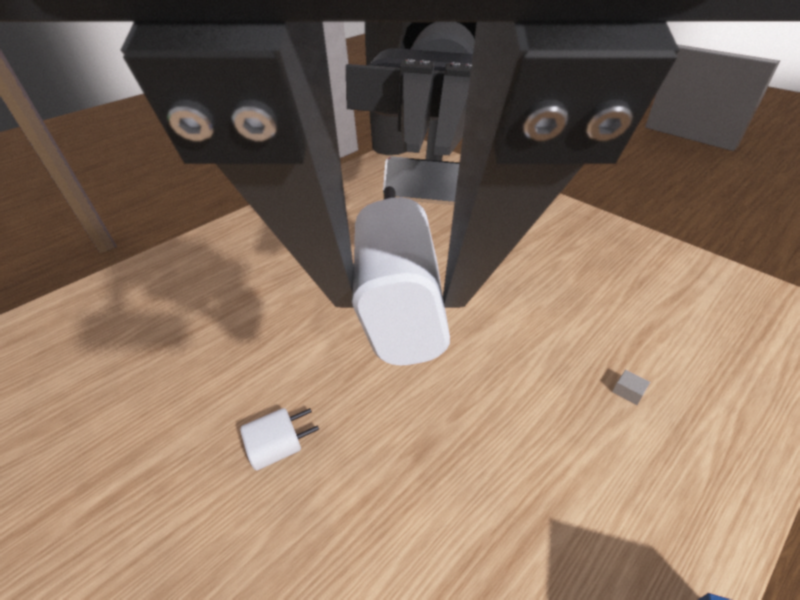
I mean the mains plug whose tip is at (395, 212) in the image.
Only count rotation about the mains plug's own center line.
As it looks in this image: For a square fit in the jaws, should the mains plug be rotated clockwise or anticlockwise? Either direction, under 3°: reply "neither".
clockwise
